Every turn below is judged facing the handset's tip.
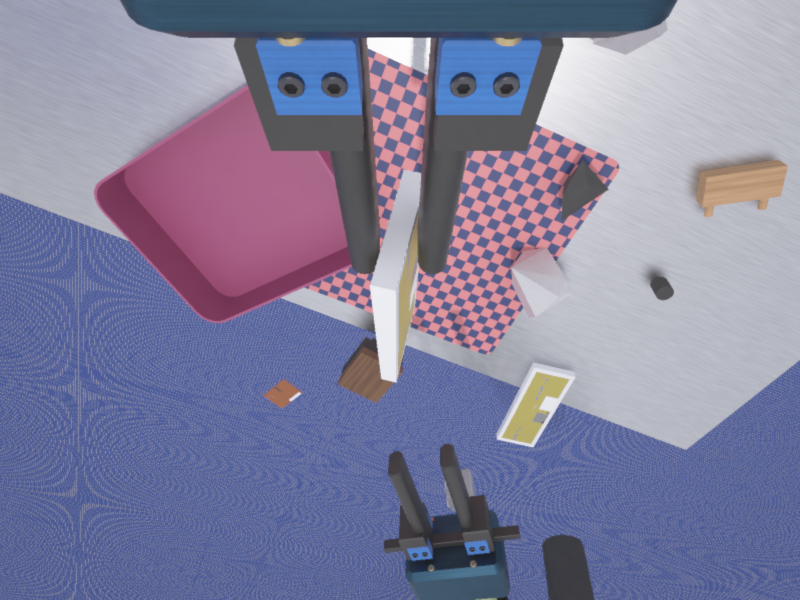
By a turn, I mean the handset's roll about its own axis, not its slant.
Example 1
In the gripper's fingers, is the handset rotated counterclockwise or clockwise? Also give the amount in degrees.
Counterclockwise, 14°

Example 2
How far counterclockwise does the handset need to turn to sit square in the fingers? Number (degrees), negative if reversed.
-14
